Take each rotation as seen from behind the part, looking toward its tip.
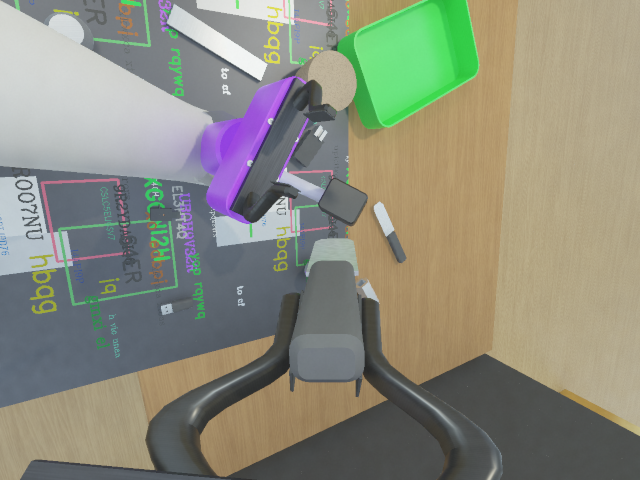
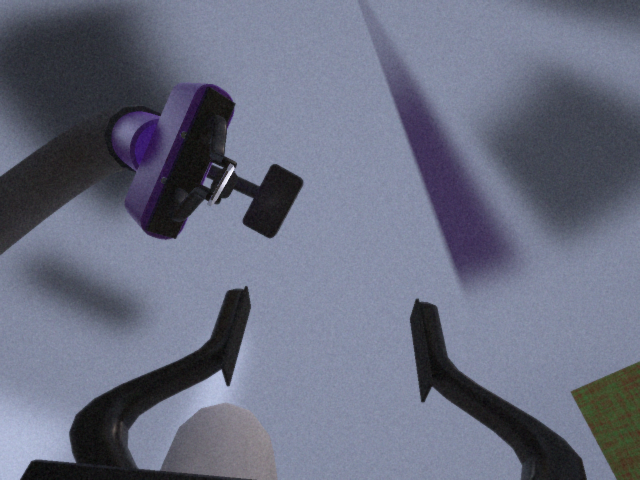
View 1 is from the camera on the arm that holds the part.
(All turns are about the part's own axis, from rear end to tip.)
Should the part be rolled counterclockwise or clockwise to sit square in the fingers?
Clockwise
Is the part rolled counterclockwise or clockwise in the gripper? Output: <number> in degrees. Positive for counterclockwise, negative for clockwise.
5.2
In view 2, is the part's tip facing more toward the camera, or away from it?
Toward
